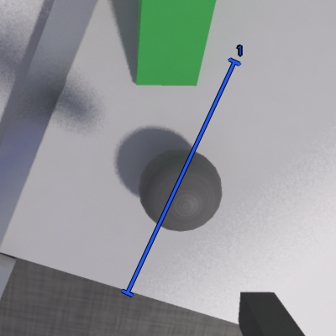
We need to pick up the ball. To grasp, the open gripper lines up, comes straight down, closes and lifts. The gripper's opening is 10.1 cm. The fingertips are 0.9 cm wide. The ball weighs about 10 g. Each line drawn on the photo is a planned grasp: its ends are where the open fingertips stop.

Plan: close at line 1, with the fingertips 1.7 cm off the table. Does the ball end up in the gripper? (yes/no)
yes
